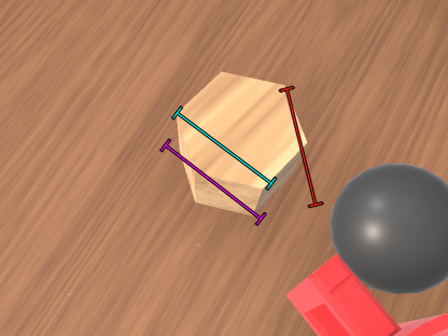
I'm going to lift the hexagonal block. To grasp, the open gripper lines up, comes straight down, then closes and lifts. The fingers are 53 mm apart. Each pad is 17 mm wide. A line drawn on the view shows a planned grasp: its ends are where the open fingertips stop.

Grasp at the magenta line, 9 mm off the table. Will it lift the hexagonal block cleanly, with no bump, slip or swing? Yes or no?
Yes
